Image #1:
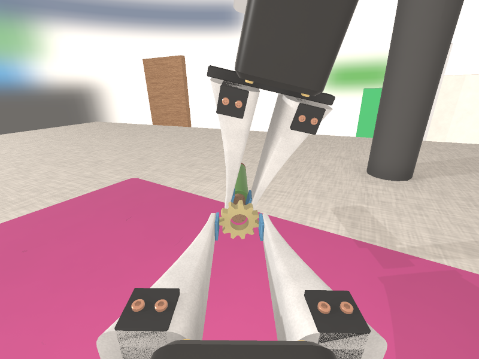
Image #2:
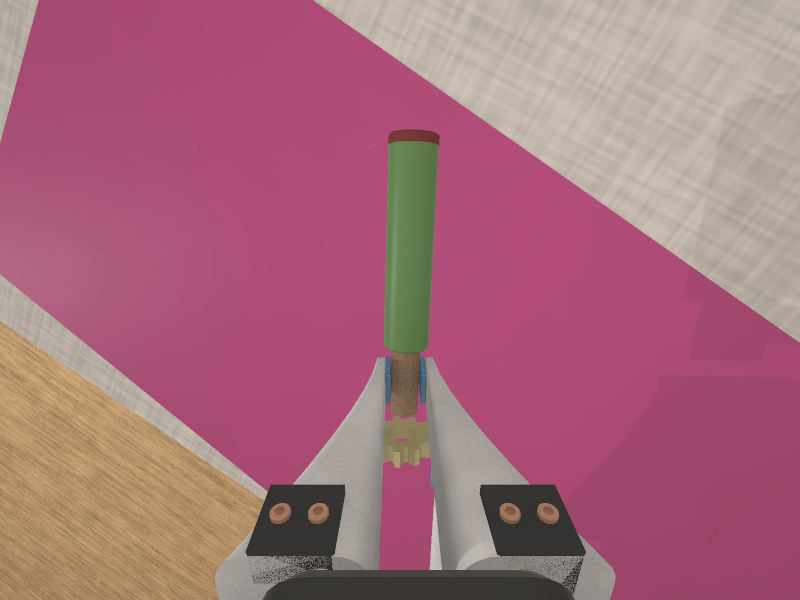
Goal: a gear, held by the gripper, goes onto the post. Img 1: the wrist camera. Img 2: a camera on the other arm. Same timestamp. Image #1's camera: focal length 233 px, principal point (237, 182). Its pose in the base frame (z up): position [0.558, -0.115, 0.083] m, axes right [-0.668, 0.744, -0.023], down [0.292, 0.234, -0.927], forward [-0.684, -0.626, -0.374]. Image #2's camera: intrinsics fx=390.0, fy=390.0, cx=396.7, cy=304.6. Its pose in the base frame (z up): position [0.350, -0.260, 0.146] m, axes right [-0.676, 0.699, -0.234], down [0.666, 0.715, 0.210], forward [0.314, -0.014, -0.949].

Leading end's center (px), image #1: (238, 217)
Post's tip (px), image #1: (238, 216)
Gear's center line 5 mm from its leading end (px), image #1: (239, 220)
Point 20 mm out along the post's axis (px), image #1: (239, 230)
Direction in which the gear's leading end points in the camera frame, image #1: [-0.05, -0.38, 0.92]
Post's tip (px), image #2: (403, 409)
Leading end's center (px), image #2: (401, 432)
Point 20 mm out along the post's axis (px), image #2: (402, 448)
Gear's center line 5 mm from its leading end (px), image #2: (401, 442)
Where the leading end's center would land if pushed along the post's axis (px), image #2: (401, 414)
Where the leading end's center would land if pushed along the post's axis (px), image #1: (238, 211)
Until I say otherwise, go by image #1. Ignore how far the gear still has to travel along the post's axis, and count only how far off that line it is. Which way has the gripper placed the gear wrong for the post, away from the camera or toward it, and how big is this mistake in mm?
Toward the camera, 4.4 mm.
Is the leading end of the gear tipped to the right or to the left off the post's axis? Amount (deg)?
Left, 3°
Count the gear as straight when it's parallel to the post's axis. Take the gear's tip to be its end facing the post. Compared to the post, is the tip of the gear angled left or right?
Left.
